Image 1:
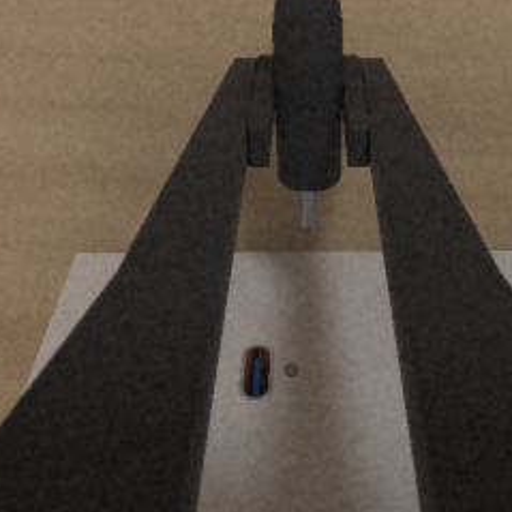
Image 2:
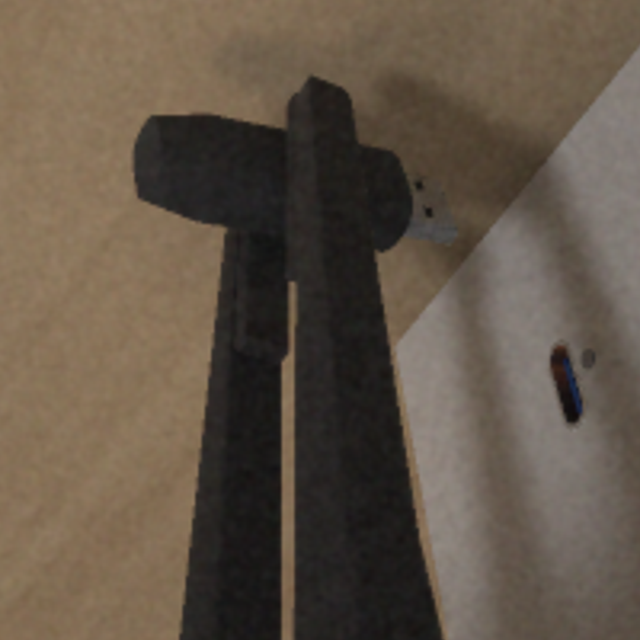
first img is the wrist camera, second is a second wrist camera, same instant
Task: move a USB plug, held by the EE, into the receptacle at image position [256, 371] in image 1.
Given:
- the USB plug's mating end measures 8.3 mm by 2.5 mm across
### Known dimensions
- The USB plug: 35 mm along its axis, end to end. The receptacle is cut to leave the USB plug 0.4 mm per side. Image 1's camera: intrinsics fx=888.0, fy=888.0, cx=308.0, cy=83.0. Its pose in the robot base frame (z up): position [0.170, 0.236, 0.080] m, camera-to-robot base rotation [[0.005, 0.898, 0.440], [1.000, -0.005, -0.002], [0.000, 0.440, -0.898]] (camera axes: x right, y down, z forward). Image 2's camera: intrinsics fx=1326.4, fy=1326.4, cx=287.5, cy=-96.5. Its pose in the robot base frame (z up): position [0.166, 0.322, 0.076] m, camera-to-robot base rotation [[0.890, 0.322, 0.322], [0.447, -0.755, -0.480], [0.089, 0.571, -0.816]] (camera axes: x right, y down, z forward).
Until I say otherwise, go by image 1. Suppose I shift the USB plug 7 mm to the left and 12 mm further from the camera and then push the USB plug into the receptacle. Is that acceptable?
Not yet. That move goes the wrong way. Tilt the USB plug's rear end 7° further from the camera, pivoting on its tip. Move the USB plug 7 mm to the left and 12 mm nearer to the camera. Then push it straight in.
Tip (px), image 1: (310, 208)
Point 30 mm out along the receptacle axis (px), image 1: (248, 174)
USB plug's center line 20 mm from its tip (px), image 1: (308, 83)
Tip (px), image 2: (443, 211)
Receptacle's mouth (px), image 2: (566, 383)
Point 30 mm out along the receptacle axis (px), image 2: (316, 321)
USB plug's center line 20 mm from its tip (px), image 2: (280, 181)
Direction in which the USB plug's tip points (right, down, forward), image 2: [0.88, 0.25, 0.41]
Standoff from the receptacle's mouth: 17 mm
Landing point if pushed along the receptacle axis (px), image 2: (571, 248)
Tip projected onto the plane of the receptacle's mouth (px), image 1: (310, 305)

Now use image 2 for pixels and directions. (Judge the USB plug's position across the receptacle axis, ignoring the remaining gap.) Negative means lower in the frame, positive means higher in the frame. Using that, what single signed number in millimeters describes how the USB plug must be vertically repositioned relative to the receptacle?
-14 mm

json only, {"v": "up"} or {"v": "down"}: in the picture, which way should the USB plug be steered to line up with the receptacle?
{"v": "down"}
